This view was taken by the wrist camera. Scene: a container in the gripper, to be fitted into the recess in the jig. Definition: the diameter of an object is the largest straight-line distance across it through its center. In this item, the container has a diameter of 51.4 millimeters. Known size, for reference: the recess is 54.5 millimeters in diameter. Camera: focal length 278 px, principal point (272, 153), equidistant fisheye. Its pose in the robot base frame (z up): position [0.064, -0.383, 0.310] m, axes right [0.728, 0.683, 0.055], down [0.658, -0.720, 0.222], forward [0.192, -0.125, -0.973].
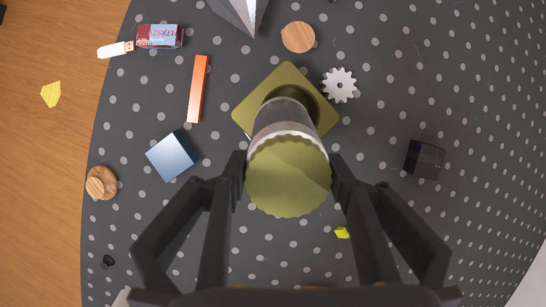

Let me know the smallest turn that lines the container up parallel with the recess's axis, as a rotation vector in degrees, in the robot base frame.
[-9, -4, 0]
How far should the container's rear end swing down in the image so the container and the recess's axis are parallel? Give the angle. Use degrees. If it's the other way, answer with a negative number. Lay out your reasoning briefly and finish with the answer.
Leading end at (282, 122)
50 mm back along its center line: (284, 141)
If it were straight, that would be at (288, 130)
The difference has a component of 11.0 px down in the image
At about 1.28 px/mm, that's 11.0 / 1.28 = 8.6 mm
Its rear end leans asin(8.6 / 50) = 10° that way, so its leading end points up in the image
Answer: -10
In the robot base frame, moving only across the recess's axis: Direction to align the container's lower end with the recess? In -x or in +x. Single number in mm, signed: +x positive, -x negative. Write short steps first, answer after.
Move right ≈ 8.2 mm, along [0.73, 0.68, 0.00]
Move down in the image ≈ -7.5 mm, along [0.68, -0.73, 0.00]
x: 8.2 × 0.73 + -7.5 × 0.68 = 0.9 mm
Answer: +0.9
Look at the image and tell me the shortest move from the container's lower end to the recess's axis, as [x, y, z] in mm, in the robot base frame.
[0.9, 11.1, 0.0]
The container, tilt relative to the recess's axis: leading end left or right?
Right
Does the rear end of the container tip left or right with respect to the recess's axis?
Left
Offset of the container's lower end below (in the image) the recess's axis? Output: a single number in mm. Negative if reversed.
+7.5
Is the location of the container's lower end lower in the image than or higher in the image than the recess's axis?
Lower
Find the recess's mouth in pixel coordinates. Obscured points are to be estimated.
(290, 114)
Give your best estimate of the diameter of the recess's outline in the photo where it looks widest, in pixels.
56 px
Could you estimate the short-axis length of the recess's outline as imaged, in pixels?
56 px
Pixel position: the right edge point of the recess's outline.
(318, 114)
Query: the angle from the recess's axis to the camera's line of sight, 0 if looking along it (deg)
8°
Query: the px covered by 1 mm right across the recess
1.0
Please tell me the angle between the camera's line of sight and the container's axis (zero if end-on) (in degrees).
16°
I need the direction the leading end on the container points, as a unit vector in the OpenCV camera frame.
[0.00, -0.39, 0.92]
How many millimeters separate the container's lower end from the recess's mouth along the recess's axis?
Can't tell exactly from nearly end-on: about 1 to 29 mm. A side view would settle it.
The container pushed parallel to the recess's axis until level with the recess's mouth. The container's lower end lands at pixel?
(281, 122)
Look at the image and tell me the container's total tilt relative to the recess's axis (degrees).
10°
